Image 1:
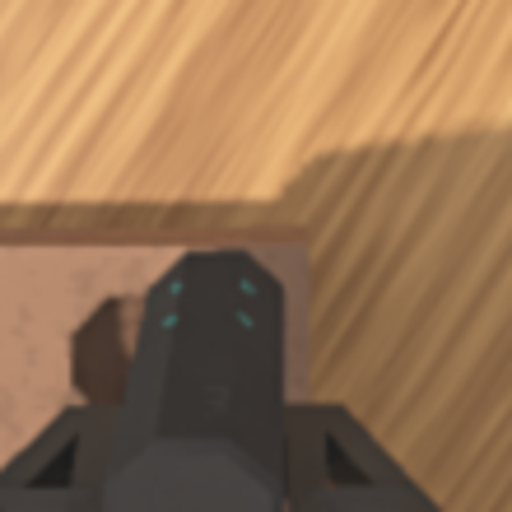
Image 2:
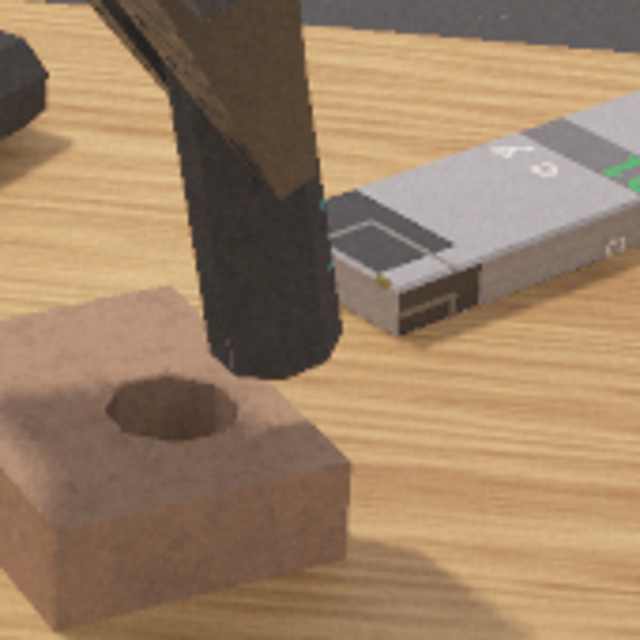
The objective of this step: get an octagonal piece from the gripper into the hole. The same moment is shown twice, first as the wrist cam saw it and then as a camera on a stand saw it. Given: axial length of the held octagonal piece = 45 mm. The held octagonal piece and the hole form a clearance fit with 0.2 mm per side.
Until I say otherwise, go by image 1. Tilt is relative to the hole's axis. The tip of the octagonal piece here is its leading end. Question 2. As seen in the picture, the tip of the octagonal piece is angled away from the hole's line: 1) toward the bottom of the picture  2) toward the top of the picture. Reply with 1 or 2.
2

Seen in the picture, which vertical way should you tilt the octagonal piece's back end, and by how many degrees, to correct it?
Up, 11°

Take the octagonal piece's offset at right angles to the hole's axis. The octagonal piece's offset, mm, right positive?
9.5 mm

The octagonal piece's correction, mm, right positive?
-9.5 mm

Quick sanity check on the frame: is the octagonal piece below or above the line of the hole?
Above
